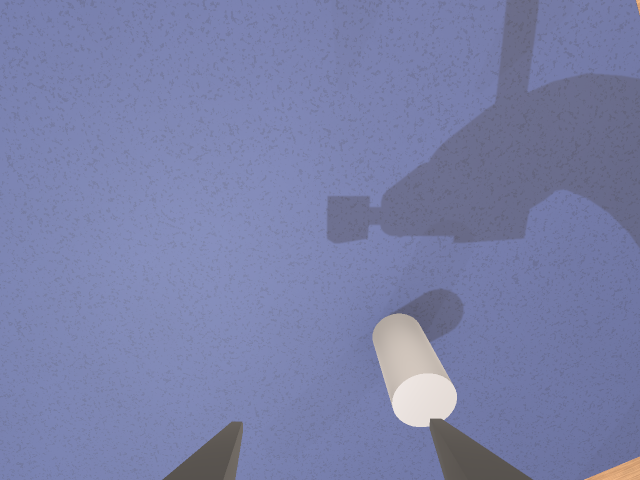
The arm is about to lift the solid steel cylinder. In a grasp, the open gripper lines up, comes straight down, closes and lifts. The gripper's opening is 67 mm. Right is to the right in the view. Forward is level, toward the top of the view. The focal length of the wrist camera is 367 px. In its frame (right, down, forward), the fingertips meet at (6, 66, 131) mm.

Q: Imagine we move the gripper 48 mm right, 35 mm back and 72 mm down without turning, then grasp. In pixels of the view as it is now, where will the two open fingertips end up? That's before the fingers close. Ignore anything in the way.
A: (351, 374) and (466, 373)

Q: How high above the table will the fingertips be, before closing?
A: 40 mm

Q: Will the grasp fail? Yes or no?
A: No

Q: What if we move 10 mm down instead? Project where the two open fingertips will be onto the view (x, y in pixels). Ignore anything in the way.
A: (247, 404) and (421, 402)

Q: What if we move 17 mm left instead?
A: (193, 426) and (381, 423)
